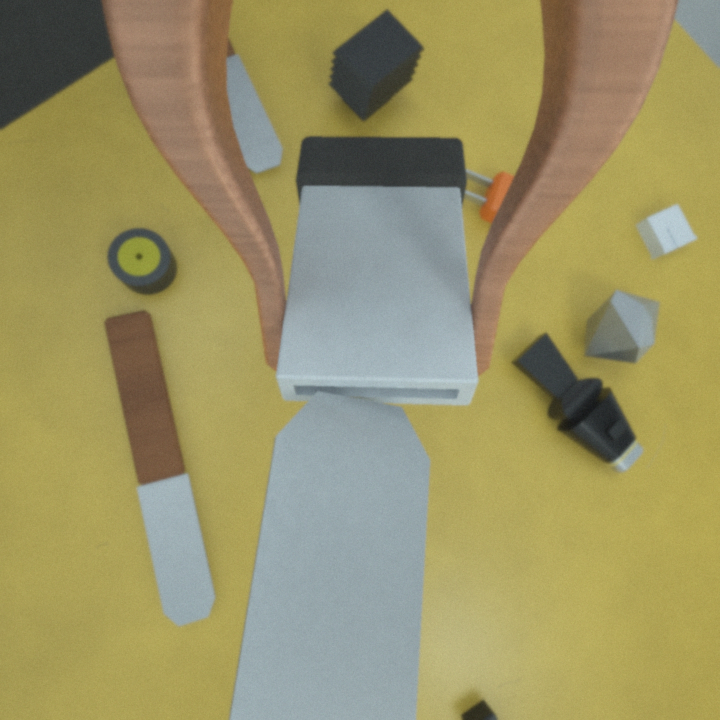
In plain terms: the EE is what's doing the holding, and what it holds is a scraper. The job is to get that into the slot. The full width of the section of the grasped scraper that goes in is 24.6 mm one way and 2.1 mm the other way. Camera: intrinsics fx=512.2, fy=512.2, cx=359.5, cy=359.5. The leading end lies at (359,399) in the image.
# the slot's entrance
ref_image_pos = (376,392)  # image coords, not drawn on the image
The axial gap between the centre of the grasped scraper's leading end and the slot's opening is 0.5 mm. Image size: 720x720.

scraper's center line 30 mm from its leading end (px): (337,605)
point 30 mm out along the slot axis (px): (371,600)
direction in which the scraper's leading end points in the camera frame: [0.10, -0.93, 0.35]
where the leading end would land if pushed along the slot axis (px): (359,397)

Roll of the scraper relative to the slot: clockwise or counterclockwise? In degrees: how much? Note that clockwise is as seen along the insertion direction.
clockwise, 18°

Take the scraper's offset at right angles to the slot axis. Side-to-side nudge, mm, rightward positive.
2.6 mm

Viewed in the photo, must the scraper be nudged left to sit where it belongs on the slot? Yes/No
No

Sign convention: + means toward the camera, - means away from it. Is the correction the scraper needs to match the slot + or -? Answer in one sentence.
The correction is +.

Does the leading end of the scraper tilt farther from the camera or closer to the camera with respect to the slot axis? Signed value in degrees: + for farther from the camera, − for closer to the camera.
-11

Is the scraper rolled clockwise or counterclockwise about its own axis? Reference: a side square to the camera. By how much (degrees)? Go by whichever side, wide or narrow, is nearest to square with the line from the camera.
clockwise, 15°

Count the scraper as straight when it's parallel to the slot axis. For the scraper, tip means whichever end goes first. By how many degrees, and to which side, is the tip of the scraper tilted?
4° to the right

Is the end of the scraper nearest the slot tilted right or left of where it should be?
right
